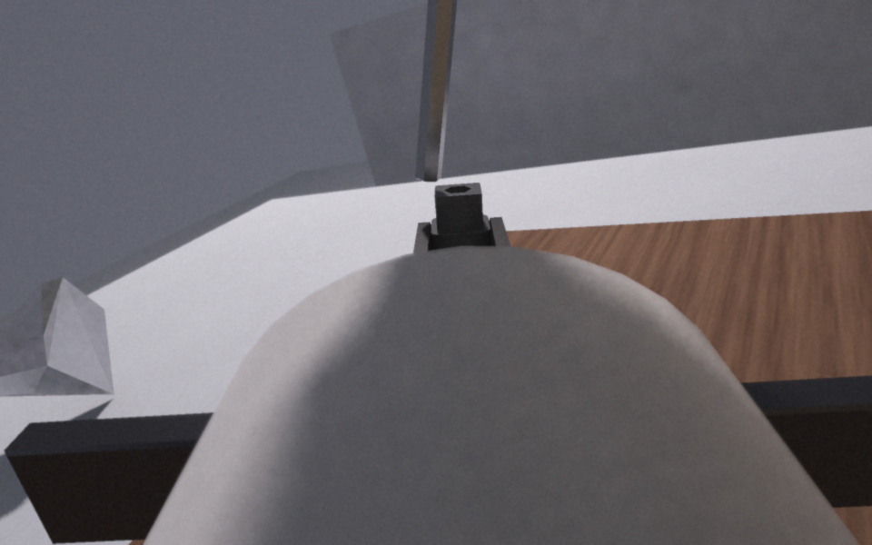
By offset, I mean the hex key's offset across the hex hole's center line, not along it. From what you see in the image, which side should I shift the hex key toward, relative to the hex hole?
The right
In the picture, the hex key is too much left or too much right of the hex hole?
Too much left
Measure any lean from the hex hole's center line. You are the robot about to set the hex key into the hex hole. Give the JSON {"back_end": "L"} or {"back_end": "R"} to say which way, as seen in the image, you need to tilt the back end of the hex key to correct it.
{"back_end": "L"}
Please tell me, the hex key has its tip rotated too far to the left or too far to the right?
Too far to the left.
